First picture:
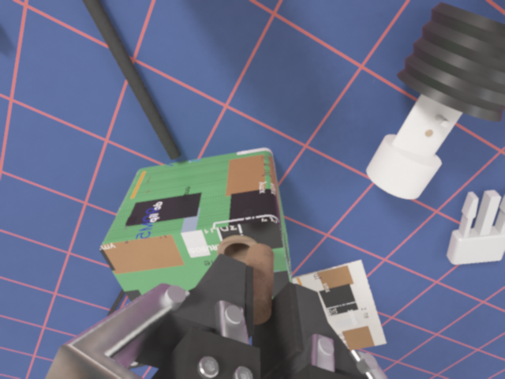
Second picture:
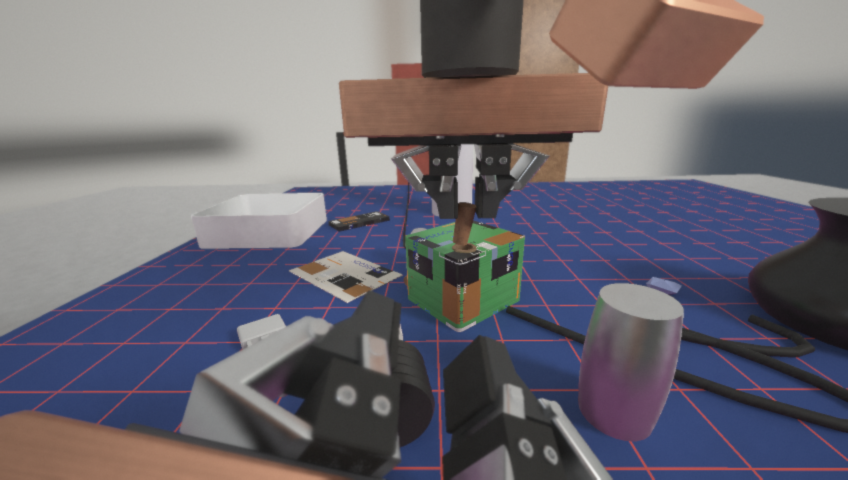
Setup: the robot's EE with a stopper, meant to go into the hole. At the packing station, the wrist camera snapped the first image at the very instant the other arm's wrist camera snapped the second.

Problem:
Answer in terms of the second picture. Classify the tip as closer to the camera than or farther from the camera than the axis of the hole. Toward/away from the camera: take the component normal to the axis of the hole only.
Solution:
closer

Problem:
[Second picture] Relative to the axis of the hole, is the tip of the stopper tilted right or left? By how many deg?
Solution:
left, 10 degrees

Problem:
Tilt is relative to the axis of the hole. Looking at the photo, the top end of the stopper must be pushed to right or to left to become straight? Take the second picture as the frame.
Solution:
left
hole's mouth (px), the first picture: (238, 253)
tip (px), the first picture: (260, 254)
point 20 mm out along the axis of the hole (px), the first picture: (237, 294)
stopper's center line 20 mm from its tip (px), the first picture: (253, 293)
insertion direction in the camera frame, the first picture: [0.00, -0.58, 0.82]
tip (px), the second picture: (459, 242)
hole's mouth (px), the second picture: (464, 246)
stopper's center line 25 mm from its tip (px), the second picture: (466, 207)
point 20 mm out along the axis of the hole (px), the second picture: (464, 220)
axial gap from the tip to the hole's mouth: 0.0073 m
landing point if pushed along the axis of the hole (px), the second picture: (459, 252)
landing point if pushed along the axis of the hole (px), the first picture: (260, 241)
